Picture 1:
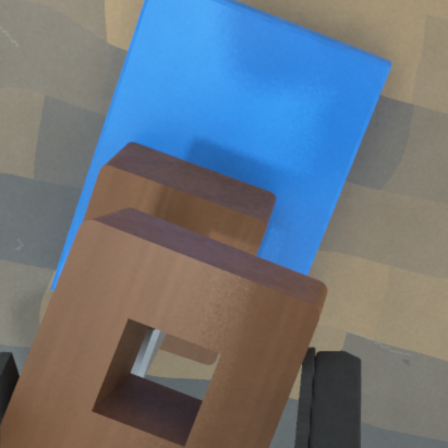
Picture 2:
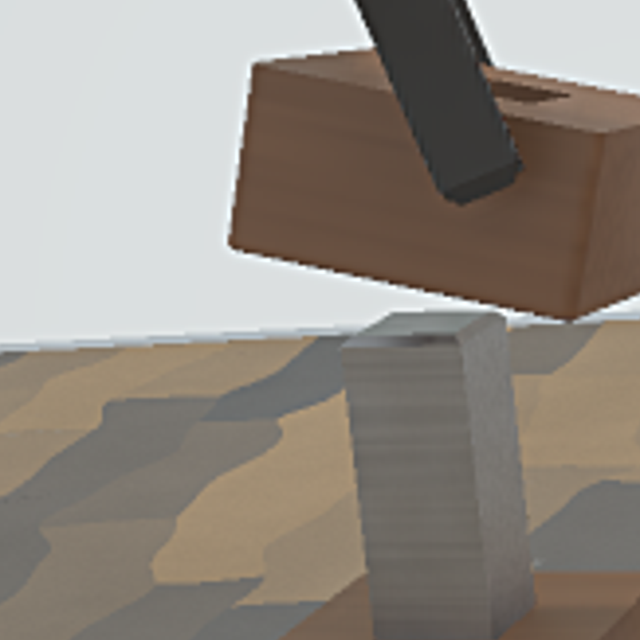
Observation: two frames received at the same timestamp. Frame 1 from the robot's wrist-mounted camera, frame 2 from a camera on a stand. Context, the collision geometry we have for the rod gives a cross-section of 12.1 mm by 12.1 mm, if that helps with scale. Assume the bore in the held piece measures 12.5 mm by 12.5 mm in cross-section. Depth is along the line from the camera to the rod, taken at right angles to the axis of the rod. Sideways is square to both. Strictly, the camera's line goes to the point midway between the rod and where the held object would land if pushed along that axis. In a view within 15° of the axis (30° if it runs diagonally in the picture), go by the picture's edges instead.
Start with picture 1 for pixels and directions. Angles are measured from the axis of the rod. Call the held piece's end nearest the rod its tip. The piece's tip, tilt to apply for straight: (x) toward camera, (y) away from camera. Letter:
x
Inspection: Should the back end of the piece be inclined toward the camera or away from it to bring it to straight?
The back end should be inclined 13° away from the camera.
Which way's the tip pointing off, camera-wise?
Away from the camera.
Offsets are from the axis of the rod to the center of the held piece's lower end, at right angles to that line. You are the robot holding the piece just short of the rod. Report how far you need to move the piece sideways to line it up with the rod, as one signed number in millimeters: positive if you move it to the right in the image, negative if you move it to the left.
-9.9 mm
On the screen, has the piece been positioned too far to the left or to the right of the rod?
It has been positioned too far to the right.
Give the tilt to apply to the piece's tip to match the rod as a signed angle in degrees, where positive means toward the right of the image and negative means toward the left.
-7°
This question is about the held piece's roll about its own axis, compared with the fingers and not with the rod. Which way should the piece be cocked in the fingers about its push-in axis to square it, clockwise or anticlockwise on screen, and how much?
anticlockwise, 22°
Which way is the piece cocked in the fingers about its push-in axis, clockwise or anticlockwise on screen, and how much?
clockwise, 22°
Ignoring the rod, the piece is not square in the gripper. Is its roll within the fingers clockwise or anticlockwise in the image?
Clockwise
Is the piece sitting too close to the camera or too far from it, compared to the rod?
Too close
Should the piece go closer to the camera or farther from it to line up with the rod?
Farther
